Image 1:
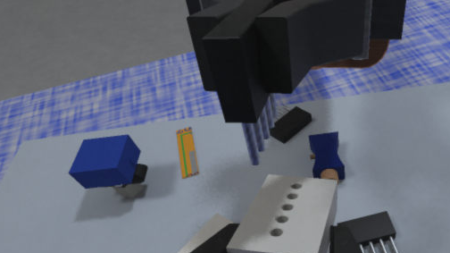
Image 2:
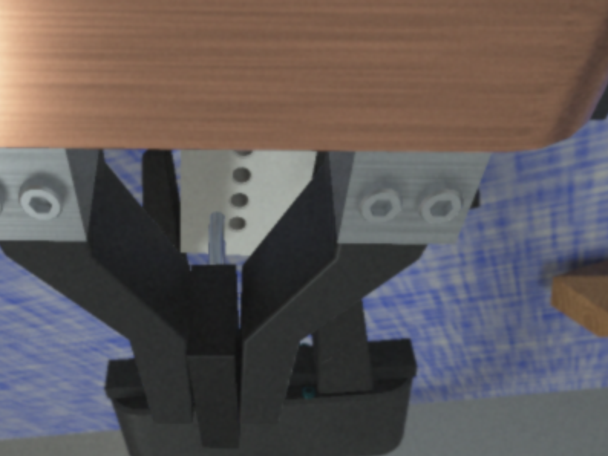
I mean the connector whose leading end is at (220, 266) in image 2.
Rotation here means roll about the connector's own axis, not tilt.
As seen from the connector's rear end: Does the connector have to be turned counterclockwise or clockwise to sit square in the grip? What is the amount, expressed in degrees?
clockwise, 3 degrees

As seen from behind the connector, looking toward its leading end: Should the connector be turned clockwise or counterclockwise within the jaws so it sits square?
clockwise
